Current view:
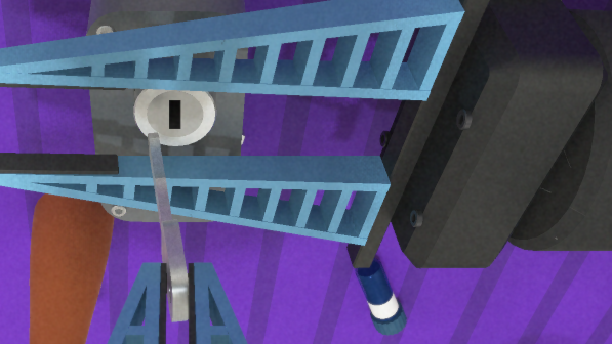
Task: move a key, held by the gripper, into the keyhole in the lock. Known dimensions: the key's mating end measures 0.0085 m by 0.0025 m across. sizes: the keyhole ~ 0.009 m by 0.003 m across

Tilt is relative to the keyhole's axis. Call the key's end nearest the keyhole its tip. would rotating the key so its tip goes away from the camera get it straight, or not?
yes

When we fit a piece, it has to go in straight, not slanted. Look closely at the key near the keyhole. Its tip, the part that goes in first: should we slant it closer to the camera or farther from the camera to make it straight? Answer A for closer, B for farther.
B

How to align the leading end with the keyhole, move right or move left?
Right

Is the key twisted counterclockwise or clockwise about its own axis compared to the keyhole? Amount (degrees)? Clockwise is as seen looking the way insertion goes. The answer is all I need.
0 degrees

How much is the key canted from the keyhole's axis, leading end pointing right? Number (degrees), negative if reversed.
-9

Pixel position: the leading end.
(152, 136)

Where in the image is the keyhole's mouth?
(175, 114)

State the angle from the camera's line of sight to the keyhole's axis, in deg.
37 degrees

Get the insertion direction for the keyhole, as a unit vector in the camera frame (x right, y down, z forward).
[0.01, -0.75, 0.67]

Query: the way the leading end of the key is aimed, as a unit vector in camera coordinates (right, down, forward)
[-0.14, -0.85, 0.50]

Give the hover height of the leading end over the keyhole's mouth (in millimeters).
8.4 mm

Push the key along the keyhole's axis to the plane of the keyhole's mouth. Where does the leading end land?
(153, 115)
